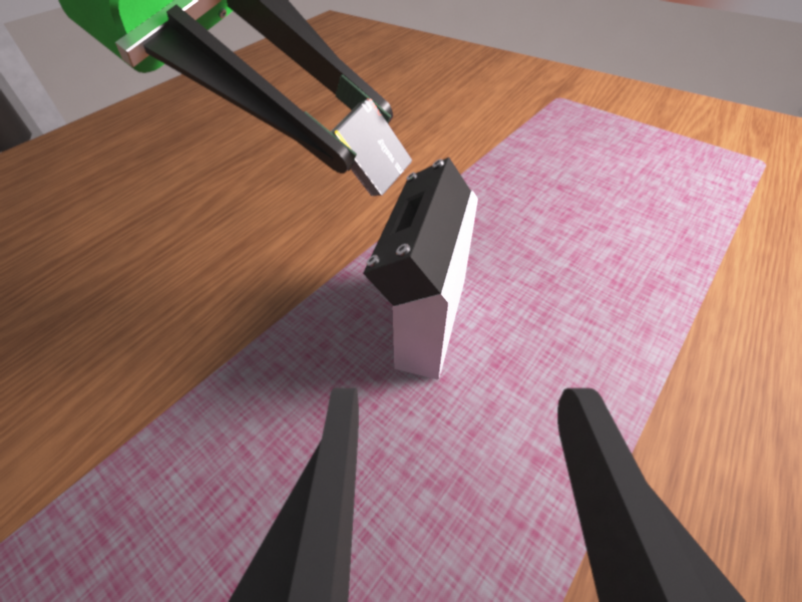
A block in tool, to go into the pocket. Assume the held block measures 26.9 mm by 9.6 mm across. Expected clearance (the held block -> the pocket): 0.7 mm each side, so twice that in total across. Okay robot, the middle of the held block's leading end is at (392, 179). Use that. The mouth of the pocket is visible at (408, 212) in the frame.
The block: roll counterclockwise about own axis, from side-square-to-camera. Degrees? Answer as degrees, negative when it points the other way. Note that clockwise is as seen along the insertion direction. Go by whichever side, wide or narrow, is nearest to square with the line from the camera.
32
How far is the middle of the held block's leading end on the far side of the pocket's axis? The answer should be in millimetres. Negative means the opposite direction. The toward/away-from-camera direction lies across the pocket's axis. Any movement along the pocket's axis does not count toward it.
4.5
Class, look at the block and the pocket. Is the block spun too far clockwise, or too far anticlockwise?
clockwise
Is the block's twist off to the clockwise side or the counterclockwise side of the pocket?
clockwise
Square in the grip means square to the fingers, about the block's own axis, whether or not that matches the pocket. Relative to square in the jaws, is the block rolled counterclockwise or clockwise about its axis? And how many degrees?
Clockwise, 2°
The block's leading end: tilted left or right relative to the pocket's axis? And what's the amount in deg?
Left, 1°
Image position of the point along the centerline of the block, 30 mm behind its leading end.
(357, 130)
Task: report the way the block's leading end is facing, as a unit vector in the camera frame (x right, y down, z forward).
[0.56, 0.66, 0.50]
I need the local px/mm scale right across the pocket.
1.9
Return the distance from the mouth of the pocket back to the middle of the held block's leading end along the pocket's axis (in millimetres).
17.9 mm
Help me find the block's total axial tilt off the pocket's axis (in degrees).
1°
